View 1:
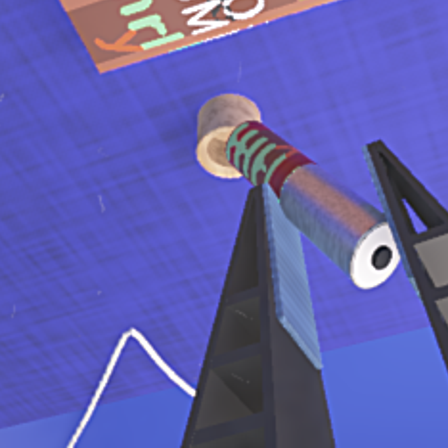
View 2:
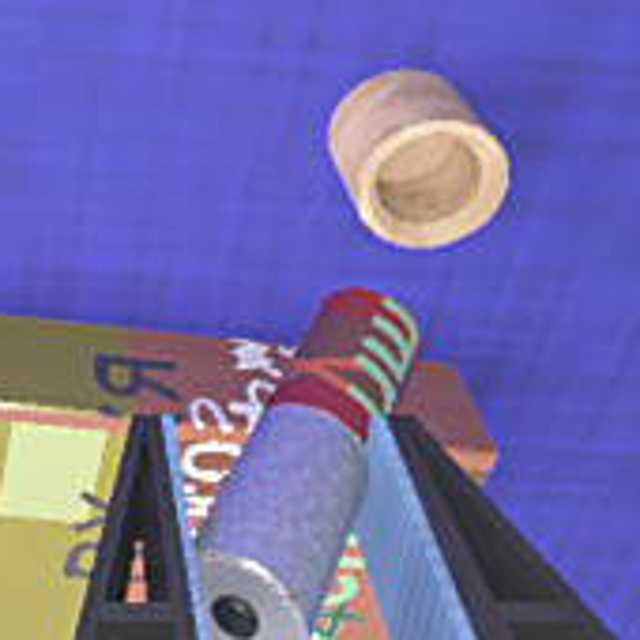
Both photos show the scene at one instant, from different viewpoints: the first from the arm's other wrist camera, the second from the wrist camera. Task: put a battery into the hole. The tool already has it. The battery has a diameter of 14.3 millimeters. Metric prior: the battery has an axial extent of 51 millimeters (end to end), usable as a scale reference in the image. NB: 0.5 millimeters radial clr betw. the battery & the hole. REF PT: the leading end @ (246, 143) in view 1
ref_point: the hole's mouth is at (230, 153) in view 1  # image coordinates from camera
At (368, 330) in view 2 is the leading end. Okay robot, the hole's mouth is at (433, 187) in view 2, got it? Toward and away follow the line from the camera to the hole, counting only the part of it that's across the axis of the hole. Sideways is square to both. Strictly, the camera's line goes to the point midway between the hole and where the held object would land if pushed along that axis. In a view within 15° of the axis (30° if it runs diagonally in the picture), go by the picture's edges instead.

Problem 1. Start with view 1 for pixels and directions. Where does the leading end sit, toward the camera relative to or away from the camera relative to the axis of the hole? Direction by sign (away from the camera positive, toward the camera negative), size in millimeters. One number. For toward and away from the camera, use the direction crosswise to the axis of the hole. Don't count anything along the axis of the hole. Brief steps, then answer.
View 1: leading end at (246, 143), hole at (230, 153)
View 2: leading end at (368, 330), hole at (433, 187)
Let g be the gap along the axis, d the offset away from view 1's camera, and s the offset to the right in view 1
s ≈ 5.0 mm
In view 1 it looks -2.4 mm out along the axis: 0.69 g + 0.72 d - 0.02 s = -2.4
In view 2 it looks 12.7 mm out along the axis: 0.62 g - 0.4 d - 0.67 s = 12.7
Solving: g = 14.7 mm, d = -17.3 mm
So: -17.3
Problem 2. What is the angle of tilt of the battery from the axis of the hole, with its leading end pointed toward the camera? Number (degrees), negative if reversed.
-13
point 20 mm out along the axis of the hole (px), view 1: (232, 204)
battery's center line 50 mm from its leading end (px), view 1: (379, 255)
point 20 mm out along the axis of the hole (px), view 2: (487, 273)
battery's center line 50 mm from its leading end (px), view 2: (237, 612)
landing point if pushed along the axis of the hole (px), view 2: (339, 264)
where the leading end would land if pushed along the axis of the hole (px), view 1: (244, 109)
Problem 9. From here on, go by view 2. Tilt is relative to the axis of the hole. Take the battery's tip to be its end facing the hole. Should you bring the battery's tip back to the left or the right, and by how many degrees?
The left, 26°
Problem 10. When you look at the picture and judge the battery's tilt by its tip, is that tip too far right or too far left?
The tip is too far right.
